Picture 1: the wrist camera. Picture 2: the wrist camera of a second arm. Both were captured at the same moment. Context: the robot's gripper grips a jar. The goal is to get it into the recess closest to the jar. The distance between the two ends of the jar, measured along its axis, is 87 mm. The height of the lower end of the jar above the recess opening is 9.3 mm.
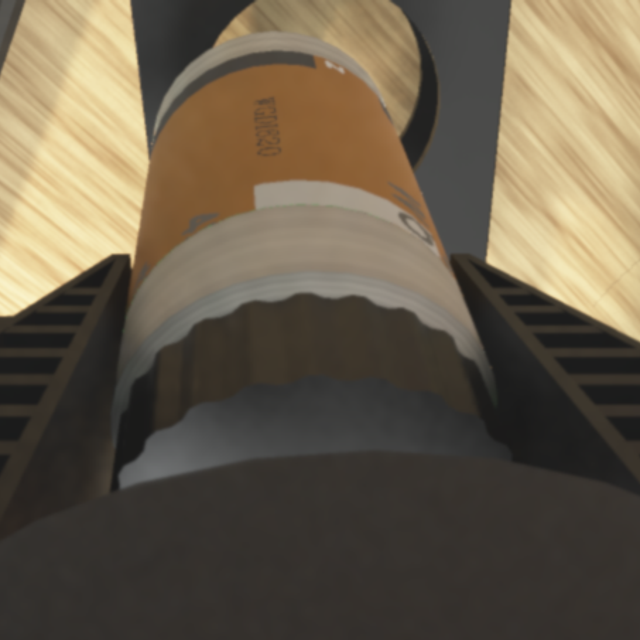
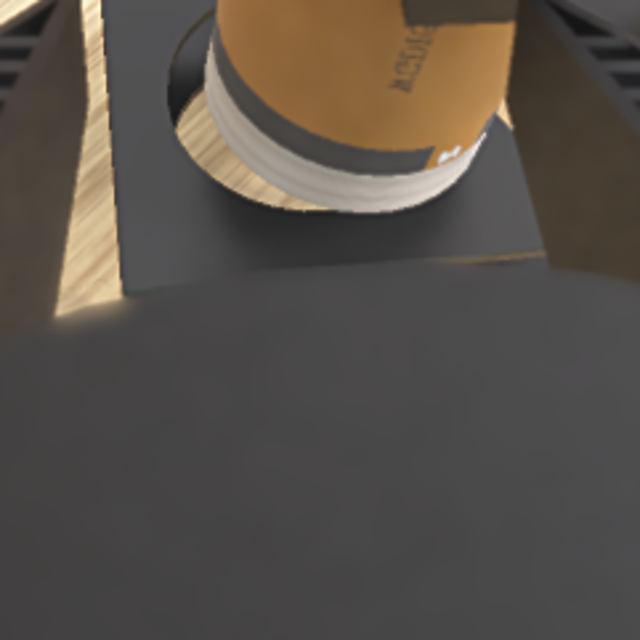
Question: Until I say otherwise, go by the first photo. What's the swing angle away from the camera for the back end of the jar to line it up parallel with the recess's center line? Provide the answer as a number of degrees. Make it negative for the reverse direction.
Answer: -7
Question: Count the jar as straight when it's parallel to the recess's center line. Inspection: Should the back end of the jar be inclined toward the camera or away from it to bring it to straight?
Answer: The back end should be inclined 7° toward the camera.
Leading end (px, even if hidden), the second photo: (342, 99)
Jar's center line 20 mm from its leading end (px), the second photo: (372, 13)
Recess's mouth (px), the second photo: (306, 88)
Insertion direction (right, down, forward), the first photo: [0.00, -0.50, 0.87]
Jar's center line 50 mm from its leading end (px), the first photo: (290, 308)
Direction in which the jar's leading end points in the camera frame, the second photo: [-0.14, 0.61, 0.78]
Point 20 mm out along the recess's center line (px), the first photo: (326, 144)
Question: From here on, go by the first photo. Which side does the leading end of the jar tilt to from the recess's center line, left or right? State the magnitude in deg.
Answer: 0 degrees
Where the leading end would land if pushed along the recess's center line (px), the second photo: (336, 132)
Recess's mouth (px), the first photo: (318, 111)
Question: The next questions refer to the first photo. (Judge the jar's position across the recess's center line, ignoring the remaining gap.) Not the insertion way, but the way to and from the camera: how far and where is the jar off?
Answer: 2.2 mm too far from the camera
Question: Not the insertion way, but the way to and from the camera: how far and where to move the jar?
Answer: 2.2 mm closer to the camera
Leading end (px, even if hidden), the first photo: (271, 146)
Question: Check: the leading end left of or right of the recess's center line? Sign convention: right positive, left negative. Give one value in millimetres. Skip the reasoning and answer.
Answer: -9.5
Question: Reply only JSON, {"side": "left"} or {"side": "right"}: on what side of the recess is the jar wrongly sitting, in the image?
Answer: {"side": "left"}
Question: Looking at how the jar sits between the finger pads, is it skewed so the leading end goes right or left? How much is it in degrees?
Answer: Left, 2 degrees
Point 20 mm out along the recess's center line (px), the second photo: (315, 10)
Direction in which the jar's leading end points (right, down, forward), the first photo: [-0.03, -0.60, 0.80]
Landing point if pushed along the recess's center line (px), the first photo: (270, 131)
